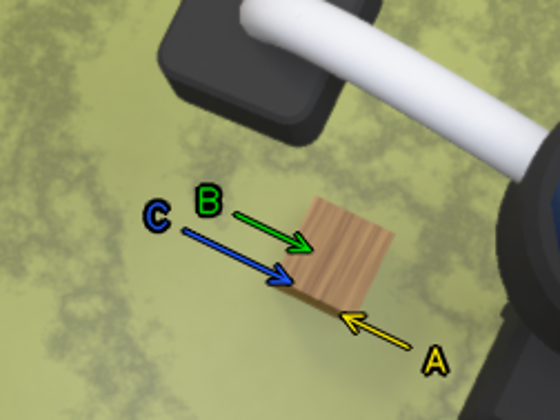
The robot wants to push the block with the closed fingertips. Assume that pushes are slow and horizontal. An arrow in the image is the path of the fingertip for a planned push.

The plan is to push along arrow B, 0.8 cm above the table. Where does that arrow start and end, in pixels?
From [235, 214] to [309, 250]

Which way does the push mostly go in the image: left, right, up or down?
right

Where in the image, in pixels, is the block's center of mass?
[332, 260]

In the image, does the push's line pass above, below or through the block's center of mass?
Through it

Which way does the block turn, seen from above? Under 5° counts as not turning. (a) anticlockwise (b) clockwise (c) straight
c
